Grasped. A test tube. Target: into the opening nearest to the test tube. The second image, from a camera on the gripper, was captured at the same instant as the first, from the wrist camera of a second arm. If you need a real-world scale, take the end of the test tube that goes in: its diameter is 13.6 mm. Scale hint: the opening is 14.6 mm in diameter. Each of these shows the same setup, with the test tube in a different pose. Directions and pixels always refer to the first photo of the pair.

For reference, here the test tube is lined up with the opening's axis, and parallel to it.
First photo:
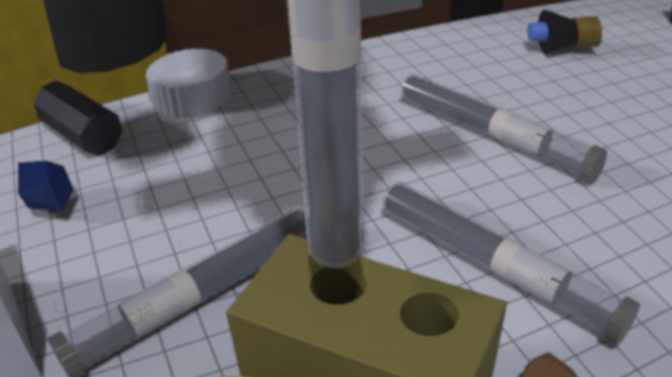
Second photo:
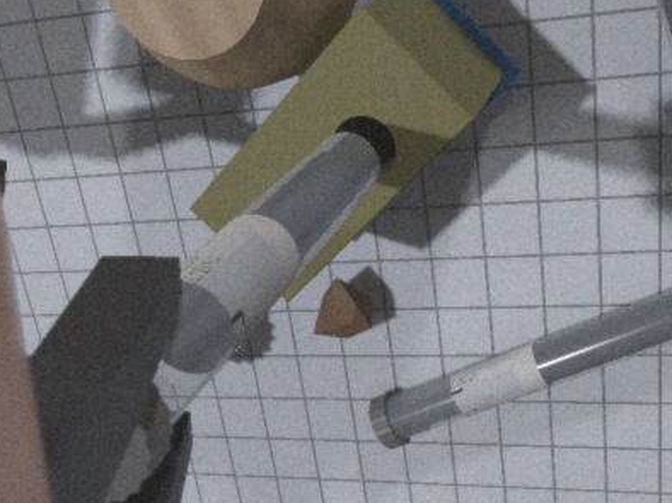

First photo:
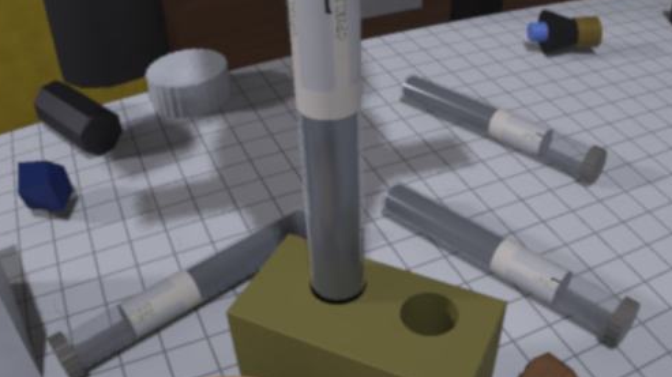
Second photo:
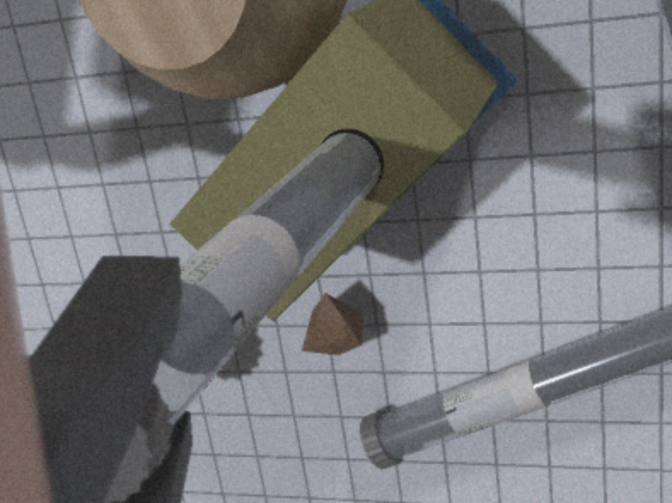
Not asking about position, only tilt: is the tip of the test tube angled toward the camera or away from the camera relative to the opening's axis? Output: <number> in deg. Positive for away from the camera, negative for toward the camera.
0

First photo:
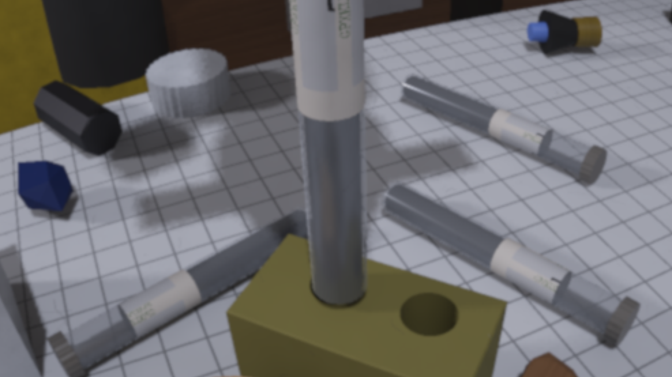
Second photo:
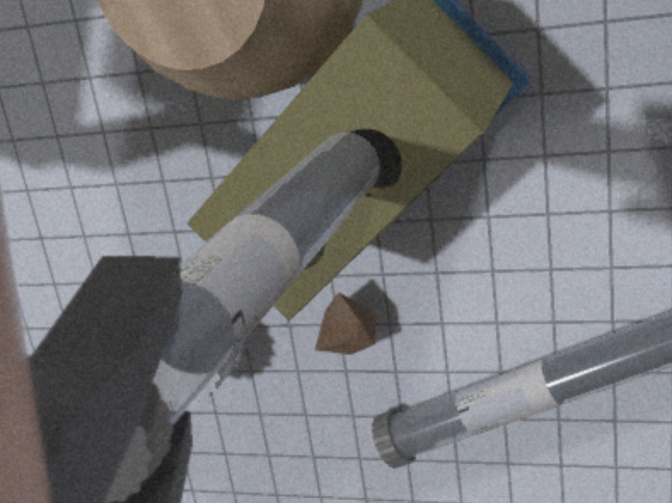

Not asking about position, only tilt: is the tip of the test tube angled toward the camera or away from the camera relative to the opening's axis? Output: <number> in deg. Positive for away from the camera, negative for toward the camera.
0

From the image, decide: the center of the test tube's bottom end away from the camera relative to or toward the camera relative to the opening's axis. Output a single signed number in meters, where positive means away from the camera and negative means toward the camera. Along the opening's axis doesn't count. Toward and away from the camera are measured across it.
-0.0034
